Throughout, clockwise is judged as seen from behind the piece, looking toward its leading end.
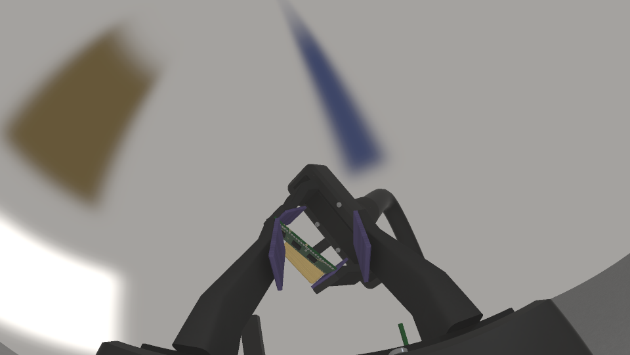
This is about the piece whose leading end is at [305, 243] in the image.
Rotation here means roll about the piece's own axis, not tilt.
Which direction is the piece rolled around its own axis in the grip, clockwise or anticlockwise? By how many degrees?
13° clockwise
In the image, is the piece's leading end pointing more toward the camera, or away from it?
Toward
